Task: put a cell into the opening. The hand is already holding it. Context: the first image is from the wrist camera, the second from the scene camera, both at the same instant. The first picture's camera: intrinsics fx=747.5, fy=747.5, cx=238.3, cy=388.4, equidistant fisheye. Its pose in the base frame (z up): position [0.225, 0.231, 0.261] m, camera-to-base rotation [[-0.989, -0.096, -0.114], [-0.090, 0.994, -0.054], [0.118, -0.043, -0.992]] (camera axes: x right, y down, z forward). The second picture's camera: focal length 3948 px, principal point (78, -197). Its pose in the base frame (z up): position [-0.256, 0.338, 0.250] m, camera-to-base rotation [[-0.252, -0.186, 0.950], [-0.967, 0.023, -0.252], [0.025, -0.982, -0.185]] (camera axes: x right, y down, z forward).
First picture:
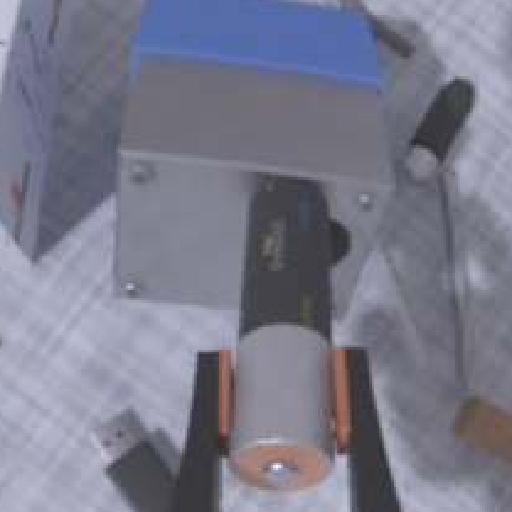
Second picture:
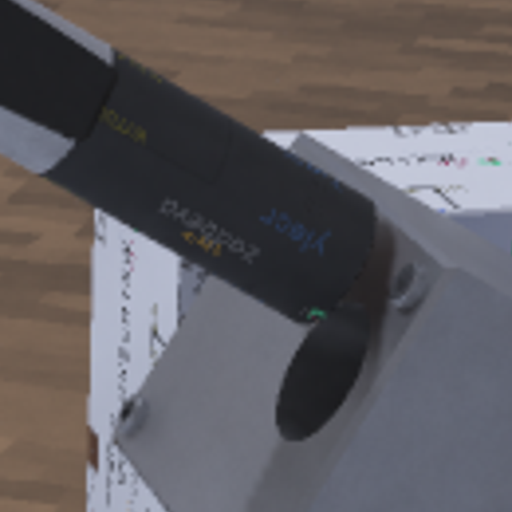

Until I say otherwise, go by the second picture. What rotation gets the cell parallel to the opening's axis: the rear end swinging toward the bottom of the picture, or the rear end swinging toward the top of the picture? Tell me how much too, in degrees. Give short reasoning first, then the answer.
Leading end at (336, 262)
30 mm back along its center line: (141, 149)
If it were straight, that would be at (144, 152)
The difference has a component of 1.1 px toward the top of the picture
At about 8.07 px/mm, that's 1.1 / 8.07 = 0.1 mm
Its rear end leans asin(0.1 / 30) = 0° that way
Final answer: 0°

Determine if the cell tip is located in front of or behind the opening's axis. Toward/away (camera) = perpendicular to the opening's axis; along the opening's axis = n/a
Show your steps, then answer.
The second picture: leading end at (336, 262), opening at (322, 371)
The first picture: leading end at (288, 211), opening at (311, 244)
Let g be the gap along the axis, d the offset away from the second picture's camera, and s the offset downward in the second picture
s ≈ -12.7 mm
In the second picture it looks 5.1 mm out along the axis: 0.9 g + 0.43 d + 0.01 s = 5.1
In the first picture it looks -4.5 mm across the axis (right is positive): -0.99 d - 0.16 s = -4.5
Solving: g = 2.7 mm, d = 6.6 mm
Final answer: behind

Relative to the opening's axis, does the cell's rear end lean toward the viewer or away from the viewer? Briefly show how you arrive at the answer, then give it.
If it were straight, the cell would be seen about 65° from end-on
It's seen about 68° from end-on
Its rear end leans 68 - 65 = 3° away from the viewer, so its leading end points toward the viewer
Final answer: away

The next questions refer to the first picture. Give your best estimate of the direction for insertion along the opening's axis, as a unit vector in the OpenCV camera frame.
[0.02, -0.83, 0.56]

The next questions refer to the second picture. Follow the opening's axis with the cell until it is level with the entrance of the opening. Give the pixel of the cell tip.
(352, 271)

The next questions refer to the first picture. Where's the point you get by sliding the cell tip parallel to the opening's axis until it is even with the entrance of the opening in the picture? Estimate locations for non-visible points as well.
(288, 203)
